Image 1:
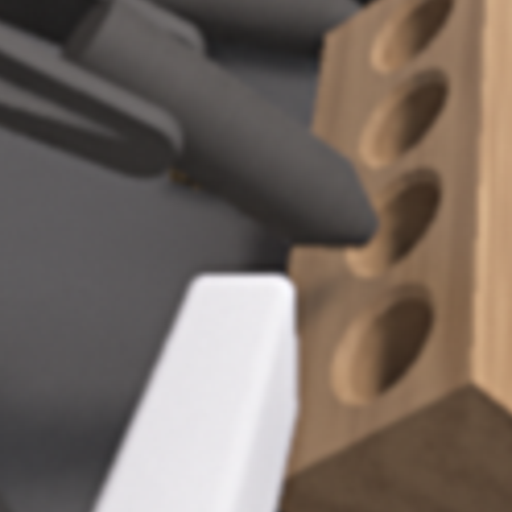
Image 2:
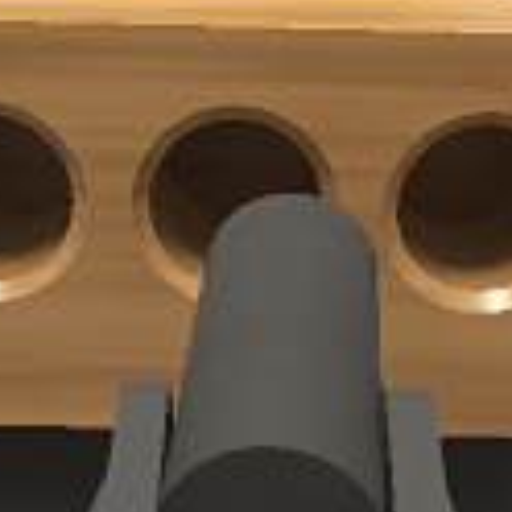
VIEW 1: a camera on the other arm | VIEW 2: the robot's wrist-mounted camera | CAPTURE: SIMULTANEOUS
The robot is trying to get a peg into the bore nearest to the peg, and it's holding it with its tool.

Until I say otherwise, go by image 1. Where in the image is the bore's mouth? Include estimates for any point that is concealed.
(394, 220)

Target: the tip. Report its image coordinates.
(367, 234)

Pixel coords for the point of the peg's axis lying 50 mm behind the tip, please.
(130, 73)

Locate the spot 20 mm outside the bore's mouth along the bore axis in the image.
(316, 156)

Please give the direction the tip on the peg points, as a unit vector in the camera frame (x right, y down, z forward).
[0.74, 0.55, 0.39]

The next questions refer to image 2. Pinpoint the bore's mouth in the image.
(234, 208)

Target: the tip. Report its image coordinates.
(294, 232)

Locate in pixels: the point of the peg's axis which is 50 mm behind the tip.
(274, 478)

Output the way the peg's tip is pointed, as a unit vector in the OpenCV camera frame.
[0.05, -0.50, 0.86]

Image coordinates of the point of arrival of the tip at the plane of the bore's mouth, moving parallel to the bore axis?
(294, 219)

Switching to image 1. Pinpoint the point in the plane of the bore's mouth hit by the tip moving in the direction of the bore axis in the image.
(387, 250)

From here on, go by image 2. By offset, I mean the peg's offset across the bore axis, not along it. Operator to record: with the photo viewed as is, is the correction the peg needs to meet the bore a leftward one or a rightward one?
Leftward

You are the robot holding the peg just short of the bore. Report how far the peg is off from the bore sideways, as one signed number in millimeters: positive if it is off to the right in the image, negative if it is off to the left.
+6.6 mm

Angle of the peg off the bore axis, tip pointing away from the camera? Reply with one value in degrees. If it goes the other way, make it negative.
-7

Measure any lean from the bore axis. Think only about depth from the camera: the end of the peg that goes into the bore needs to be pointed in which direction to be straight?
Away from the camera

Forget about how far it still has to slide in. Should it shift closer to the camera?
Yes

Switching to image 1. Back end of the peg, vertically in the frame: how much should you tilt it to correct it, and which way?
4°, up

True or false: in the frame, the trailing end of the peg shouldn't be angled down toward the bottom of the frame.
True
